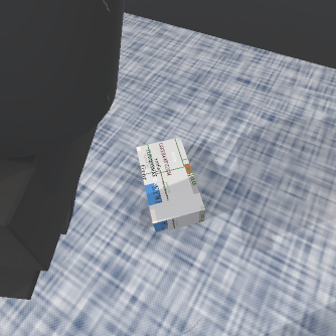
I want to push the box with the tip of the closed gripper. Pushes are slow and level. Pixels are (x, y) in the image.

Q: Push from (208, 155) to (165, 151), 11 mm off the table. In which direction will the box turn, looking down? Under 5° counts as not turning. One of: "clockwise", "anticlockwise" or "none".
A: anticlockwise
